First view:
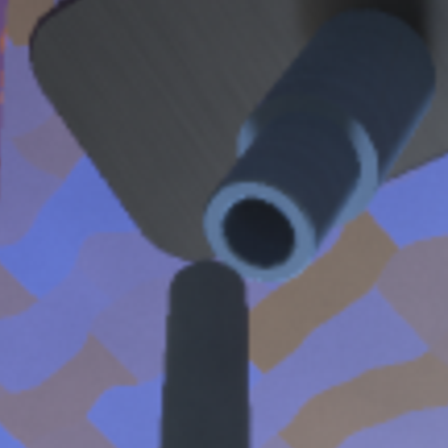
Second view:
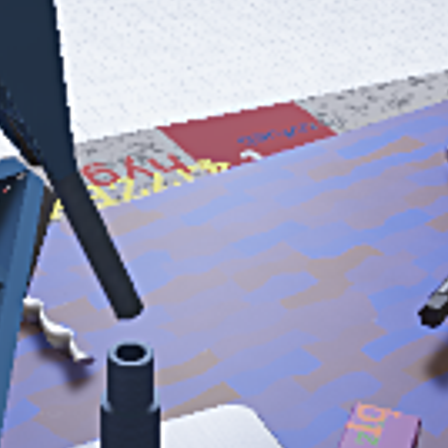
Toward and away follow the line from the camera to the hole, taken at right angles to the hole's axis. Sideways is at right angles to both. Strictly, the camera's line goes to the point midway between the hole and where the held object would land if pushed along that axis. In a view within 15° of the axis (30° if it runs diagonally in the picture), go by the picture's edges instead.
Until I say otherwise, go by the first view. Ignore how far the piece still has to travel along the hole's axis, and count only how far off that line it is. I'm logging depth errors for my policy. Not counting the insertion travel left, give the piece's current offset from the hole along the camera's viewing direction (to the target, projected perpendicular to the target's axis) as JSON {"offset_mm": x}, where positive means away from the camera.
{"offset_mm": -0.8}
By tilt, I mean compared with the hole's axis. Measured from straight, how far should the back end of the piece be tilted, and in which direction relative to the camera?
14.4°, away from the camera
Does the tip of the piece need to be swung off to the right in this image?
Yes.
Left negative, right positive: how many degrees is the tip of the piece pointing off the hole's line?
-16.2°
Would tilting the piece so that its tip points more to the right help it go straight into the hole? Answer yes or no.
yes
